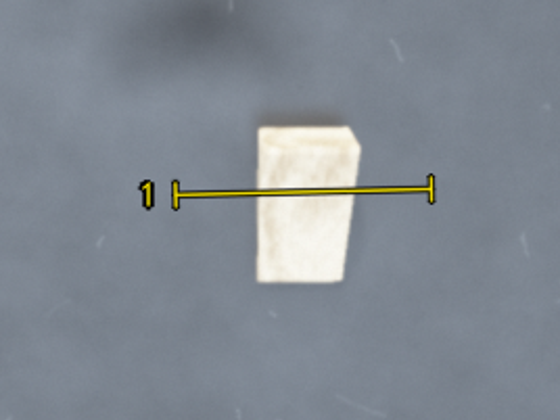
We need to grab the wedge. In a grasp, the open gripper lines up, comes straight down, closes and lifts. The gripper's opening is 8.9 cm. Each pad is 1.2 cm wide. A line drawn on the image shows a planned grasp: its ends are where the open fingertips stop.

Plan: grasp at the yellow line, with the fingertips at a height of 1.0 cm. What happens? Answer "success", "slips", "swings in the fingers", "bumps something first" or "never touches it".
success
